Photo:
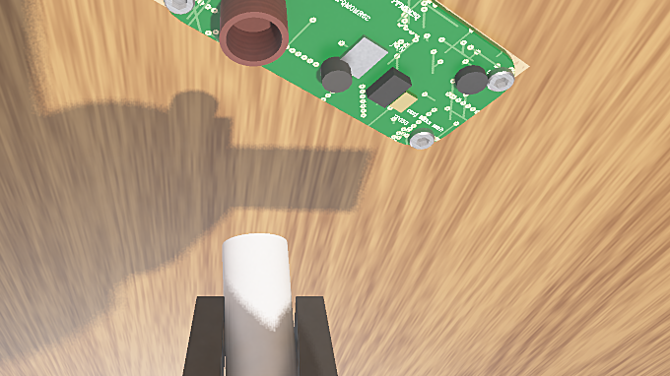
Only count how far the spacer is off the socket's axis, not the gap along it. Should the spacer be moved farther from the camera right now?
No

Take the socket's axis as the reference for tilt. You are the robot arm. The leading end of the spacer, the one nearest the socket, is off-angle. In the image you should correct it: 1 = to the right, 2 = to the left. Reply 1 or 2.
1

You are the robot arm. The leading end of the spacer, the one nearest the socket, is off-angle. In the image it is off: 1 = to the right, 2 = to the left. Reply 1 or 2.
2

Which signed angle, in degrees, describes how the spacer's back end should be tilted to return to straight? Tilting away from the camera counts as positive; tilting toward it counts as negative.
-15°

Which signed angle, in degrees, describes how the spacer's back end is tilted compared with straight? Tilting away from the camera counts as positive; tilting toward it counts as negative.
+15°

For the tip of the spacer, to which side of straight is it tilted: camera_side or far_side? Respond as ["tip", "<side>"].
["tip", "camera_side"]
